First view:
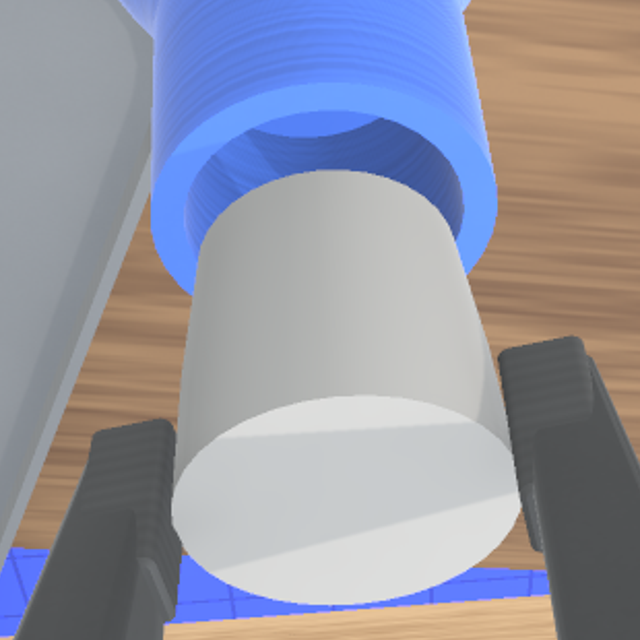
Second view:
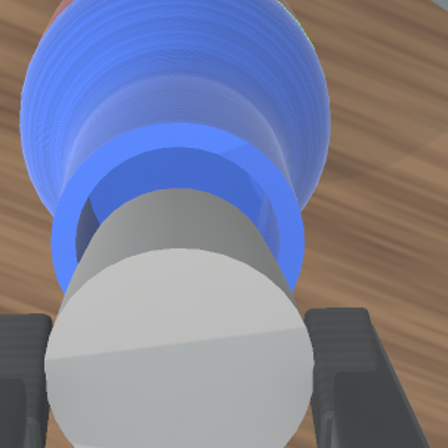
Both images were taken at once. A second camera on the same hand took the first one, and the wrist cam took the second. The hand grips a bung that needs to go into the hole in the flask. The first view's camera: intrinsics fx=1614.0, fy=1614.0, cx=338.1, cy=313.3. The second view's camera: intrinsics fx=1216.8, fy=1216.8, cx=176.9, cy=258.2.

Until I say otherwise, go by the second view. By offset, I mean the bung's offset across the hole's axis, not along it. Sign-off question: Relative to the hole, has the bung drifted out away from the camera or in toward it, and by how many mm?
Out away from the camera, 2 mm
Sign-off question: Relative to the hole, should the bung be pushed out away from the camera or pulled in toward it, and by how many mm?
In toward the camera, 2 mm
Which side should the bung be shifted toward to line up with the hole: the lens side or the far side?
the lens side
